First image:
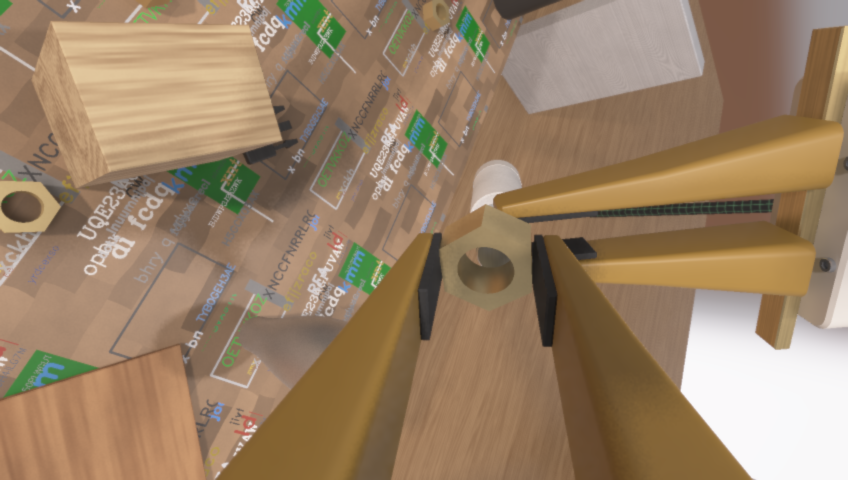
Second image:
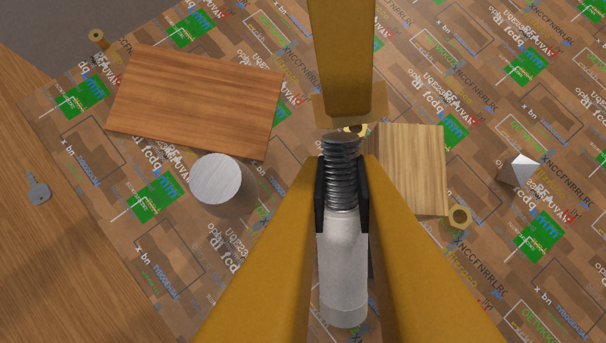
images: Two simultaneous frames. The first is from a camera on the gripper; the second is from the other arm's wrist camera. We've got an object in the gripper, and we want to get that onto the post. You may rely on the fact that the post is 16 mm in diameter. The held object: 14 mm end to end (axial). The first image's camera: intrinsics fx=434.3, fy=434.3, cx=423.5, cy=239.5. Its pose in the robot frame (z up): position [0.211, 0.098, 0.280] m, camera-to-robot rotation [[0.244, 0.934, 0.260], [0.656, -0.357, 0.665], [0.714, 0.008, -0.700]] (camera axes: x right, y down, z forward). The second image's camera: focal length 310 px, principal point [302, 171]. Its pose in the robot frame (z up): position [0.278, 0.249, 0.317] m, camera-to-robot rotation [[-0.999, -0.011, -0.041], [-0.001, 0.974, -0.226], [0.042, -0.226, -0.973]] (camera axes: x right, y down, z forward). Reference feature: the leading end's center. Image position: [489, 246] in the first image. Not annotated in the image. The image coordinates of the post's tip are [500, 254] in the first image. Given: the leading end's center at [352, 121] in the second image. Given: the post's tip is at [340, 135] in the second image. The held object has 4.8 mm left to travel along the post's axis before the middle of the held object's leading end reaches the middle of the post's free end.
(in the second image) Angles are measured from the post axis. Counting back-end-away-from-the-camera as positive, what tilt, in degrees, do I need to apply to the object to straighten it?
-5 degrees

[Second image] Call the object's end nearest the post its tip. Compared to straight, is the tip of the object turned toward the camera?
Yes

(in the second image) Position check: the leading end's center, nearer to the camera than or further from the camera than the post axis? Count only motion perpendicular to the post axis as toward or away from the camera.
further

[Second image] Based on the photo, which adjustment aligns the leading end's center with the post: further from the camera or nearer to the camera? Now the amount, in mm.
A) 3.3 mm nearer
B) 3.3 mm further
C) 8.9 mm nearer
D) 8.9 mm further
A

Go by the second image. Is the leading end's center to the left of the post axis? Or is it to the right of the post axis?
right

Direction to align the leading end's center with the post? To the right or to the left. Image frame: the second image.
left

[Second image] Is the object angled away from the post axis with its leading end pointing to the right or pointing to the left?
right

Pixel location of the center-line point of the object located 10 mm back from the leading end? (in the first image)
[486, 264]

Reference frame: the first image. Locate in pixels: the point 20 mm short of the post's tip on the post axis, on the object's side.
[501, 283]

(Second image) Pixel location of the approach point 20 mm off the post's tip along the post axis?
[339, 84]

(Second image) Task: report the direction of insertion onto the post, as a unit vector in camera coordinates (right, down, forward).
[0.06, 0.94, 0.34]

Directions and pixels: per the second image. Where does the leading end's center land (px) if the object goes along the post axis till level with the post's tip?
[352, 133]

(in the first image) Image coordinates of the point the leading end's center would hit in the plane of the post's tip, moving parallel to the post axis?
[489, 240]

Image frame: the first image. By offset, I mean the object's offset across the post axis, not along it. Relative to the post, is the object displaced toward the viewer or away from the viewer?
Toward the viewer

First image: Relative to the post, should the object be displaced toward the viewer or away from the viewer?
Away from the viewer

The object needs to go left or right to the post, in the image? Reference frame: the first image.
Right

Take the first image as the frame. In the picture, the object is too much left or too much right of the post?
Too much left
